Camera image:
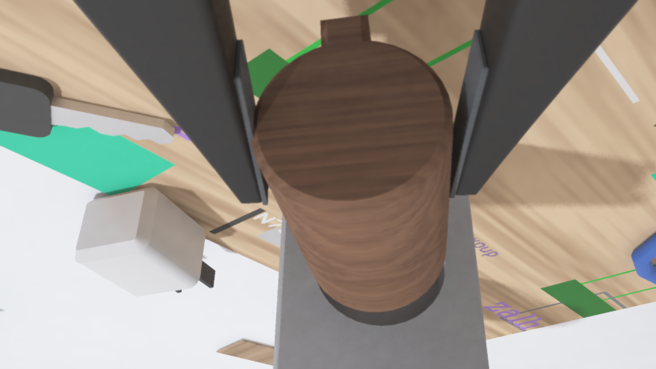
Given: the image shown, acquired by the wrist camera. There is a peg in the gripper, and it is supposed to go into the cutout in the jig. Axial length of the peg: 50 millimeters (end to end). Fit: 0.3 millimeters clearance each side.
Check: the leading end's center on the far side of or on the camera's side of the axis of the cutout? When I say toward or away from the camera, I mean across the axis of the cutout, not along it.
Camera's side

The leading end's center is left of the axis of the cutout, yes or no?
Yes

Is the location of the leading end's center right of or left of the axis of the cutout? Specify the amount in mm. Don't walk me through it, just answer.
Left, 1 mm

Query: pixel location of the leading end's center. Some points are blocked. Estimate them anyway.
[376, 245]

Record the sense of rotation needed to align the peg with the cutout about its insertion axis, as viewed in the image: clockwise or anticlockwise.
clockwise

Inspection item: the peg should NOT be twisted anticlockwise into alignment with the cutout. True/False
True

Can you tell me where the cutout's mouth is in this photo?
[379, 262]

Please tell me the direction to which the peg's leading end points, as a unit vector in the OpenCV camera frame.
[0.14, 0.45, 0.88]

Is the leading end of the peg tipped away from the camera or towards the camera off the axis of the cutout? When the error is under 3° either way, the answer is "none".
Away

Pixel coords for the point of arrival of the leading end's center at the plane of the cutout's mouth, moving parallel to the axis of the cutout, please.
[374, 269]

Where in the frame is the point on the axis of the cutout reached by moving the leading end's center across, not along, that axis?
[381, 238]

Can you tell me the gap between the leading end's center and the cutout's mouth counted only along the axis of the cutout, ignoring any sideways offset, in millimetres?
12 mm

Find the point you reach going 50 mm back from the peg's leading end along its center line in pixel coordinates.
[349, 117]
